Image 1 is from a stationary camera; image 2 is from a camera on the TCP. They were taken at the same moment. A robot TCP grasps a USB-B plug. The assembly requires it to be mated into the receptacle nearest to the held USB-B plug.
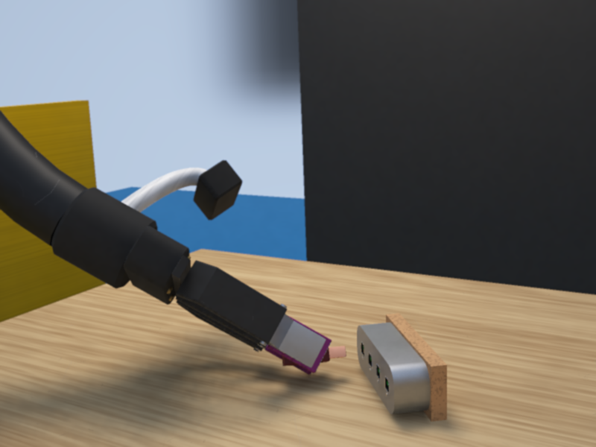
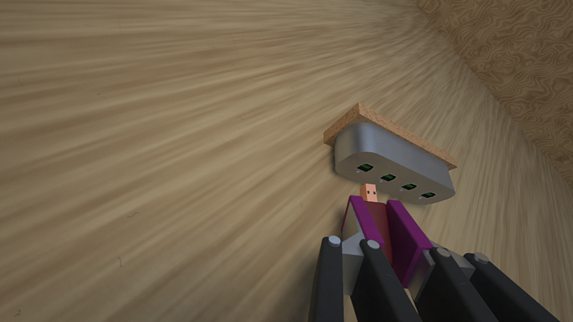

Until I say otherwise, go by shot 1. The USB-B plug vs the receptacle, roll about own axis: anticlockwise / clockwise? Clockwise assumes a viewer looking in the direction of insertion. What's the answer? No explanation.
Anticlockwise
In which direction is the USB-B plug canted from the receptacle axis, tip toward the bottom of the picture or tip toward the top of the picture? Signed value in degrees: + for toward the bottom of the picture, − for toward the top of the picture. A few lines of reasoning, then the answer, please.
Tip at (344, 351)
30 mm back along its center line: (301, 355)
If it were straight, that would be at (301, 355)
The difference has a component of 0.0 px toward the bottom of the picture
At about 1.5 px/mm, that's 0.0 / 1.5 = 0.0 mm
Its back end leans asin(0.0 / 30) = 0° that way
Final answer: 0
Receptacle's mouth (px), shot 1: (362, 348)
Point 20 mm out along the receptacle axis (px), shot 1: (334, 351)
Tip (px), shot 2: (368, 186)
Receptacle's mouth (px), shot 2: (365, 167)
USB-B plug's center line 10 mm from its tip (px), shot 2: (369, 202)
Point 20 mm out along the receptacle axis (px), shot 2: (368, 197)
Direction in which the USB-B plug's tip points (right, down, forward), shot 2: [0.09, -0.84, 0.54]
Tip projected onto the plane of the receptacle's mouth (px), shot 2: (366, 168)
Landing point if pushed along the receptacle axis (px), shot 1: (362, 349)
